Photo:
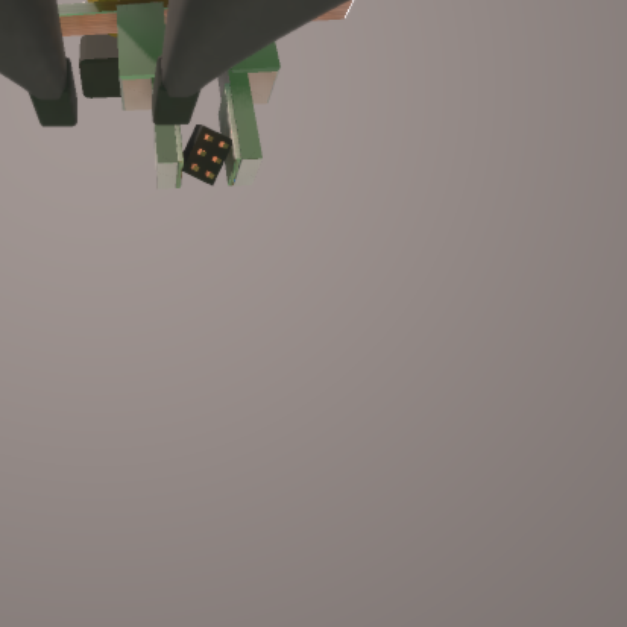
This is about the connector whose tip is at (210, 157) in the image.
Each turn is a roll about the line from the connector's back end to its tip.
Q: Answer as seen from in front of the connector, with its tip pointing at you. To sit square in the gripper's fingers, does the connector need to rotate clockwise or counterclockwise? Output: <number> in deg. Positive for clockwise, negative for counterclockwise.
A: -28.6
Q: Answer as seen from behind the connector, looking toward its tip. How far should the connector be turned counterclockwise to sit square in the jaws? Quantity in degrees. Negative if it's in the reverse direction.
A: -28.6
